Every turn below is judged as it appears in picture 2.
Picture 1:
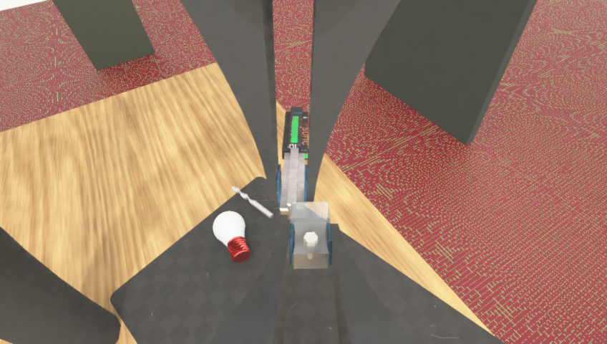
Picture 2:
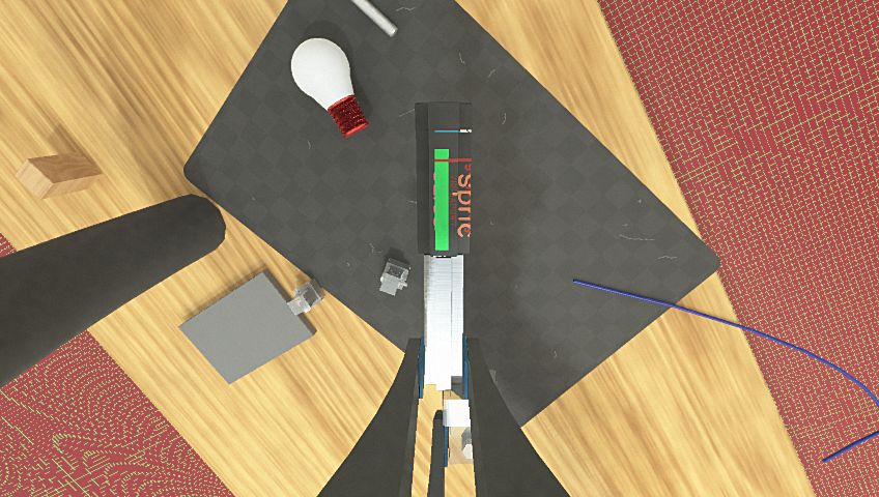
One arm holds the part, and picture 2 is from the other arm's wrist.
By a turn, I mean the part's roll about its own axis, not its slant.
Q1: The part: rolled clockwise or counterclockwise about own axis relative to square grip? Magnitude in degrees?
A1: counterclockwise, 1°
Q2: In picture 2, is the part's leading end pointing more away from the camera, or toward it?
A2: toward
